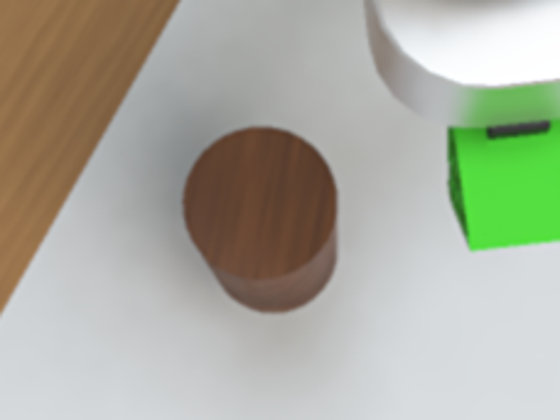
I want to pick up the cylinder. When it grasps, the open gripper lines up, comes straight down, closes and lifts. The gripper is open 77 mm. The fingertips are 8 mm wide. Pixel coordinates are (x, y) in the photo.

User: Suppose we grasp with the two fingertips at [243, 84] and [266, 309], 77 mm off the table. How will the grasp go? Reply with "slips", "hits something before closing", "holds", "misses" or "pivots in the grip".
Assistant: holds
